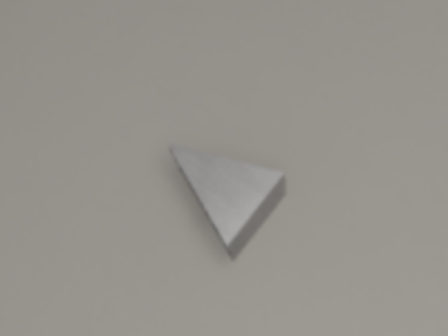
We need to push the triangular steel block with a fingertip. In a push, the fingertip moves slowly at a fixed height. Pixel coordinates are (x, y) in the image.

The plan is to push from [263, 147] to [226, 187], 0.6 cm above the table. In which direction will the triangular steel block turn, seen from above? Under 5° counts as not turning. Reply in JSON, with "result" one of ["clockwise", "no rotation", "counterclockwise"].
{"result": "counterclockwise"}
